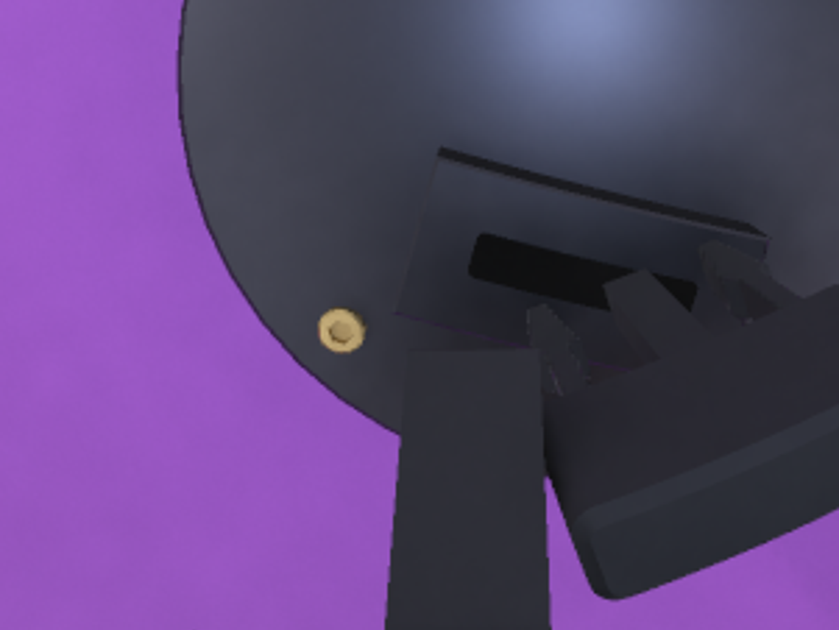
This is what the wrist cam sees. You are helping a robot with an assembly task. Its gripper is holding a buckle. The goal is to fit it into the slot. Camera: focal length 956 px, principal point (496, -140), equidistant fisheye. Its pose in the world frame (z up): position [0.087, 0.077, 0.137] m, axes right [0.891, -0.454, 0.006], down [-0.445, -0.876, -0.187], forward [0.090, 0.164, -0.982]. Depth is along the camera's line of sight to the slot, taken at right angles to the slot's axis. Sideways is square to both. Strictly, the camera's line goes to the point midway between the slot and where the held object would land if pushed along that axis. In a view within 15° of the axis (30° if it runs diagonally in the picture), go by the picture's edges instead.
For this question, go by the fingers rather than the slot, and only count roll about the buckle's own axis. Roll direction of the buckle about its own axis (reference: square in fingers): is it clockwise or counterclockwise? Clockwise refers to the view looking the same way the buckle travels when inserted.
Counterclockwise
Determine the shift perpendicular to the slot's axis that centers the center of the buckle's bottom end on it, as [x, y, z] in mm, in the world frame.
[-3.4, 3.3, 0.0]
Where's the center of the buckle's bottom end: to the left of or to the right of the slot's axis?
Right
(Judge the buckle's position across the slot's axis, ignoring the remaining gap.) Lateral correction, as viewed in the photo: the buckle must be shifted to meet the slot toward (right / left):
Left
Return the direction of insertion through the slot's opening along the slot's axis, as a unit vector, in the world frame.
[0.00, 0.00, -1.00]
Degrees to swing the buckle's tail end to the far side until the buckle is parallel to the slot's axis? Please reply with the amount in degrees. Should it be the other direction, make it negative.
-4
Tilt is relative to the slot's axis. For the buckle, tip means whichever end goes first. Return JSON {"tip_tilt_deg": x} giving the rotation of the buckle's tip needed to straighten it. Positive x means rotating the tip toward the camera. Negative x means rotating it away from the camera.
{"tip_tilt_deg": -4}
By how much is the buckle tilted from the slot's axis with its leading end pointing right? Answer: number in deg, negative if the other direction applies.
-4
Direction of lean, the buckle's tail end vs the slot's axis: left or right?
Right
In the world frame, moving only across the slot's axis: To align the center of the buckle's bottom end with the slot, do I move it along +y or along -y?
+y
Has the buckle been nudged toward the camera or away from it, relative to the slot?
Away from it
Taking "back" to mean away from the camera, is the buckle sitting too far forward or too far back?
too far back
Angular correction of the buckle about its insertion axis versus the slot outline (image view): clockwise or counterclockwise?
clockwise
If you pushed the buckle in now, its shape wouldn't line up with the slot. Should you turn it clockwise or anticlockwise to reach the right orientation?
Turn it clockwise.
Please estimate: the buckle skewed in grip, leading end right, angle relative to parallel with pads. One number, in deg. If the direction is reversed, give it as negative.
-7
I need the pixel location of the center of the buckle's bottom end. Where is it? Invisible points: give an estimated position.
(629, 295)
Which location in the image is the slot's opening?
(584, 281)
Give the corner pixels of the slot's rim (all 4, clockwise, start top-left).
(479, 230), (699, 283), (685, 327), (465, 275)
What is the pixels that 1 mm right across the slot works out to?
9.7
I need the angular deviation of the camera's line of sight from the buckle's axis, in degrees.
22°
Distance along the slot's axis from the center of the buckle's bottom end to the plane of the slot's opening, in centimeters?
0.11 cm
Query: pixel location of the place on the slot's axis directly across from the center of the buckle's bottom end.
(585, 284)
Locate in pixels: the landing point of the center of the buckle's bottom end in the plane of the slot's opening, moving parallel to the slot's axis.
(627, 292)
